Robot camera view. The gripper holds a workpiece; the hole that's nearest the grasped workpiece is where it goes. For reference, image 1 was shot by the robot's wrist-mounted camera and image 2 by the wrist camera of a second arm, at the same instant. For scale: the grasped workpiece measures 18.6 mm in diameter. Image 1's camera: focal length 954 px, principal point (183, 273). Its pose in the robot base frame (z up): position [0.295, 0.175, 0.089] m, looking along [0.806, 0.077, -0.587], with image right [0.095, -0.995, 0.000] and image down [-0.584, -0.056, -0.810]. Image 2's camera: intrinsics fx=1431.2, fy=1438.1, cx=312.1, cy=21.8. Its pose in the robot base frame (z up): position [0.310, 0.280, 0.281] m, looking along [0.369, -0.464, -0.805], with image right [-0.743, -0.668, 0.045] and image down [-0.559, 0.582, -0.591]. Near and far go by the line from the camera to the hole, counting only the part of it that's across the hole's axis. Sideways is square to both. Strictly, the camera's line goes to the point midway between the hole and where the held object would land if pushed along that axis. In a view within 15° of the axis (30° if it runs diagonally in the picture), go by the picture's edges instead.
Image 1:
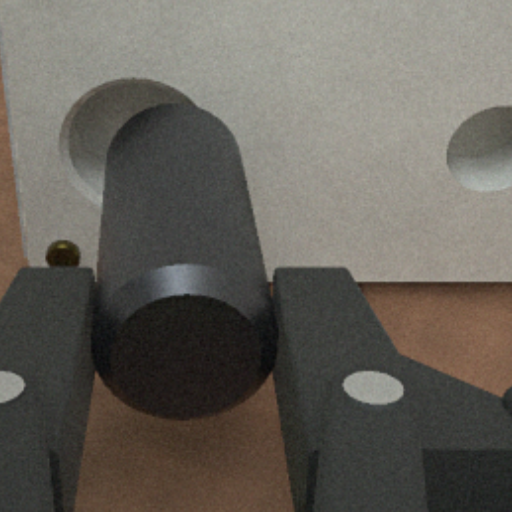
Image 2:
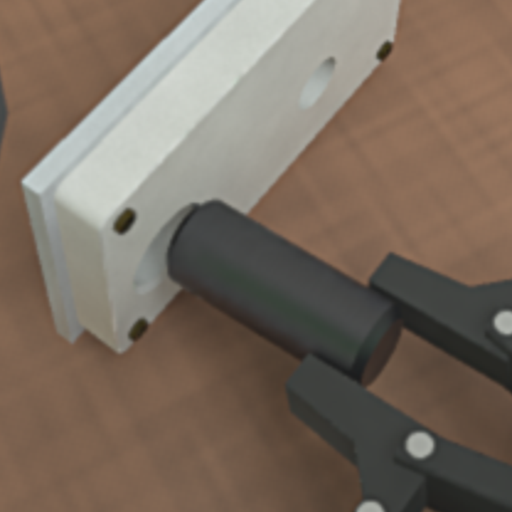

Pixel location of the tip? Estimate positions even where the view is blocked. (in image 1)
(173, 162)
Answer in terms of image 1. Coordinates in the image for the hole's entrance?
(136, 150)
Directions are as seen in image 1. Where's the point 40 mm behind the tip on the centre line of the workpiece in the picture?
(183, 323)
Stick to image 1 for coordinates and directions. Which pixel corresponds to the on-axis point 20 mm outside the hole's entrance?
(129, 229)
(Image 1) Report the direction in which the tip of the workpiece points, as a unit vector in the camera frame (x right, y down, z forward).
[-0.04, -0.51, 0.86]
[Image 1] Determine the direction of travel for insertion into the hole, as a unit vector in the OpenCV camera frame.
[0.00, -0.59, 0.81]
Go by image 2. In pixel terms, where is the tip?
(188, 235)
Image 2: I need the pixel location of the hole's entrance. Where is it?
(168, 248)
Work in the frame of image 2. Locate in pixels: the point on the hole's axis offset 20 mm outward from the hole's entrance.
(248, 305)
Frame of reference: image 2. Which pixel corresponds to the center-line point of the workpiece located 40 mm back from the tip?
(355, 336)
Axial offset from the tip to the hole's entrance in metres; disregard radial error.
0.0009 m
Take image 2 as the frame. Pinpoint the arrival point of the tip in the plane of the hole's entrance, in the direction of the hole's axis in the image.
(185, 233)
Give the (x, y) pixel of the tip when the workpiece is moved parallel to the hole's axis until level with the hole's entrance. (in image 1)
(173, 159)
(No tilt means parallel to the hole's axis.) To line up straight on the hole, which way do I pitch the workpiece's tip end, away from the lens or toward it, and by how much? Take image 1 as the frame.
Toward the lens, 5°
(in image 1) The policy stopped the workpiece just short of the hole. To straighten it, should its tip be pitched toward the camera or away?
Its tip should be pitched toward the camera.
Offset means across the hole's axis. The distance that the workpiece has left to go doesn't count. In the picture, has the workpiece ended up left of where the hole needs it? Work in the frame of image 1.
No
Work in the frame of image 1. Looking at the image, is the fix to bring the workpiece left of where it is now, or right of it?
The fix is to bring it left.
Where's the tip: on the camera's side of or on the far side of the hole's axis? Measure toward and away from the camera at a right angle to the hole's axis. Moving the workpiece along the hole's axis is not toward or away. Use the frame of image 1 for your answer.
Far side
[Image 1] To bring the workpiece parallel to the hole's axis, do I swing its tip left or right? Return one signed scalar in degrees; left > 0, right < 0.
-2
